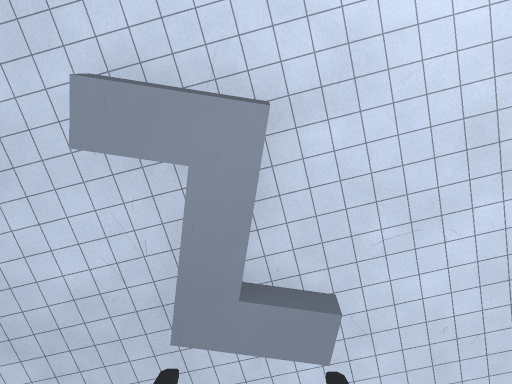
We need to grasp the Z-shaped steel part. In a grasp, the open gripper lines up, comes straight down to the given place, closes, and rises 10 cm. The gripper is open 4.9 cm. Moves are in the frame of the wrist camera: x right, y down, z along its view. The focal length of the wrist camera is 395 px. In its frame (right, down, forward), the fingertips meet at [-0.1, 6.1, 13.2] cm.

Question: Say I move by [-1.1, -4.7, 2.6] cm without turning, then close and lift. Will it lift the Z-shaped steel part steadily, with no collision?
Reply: Yes.
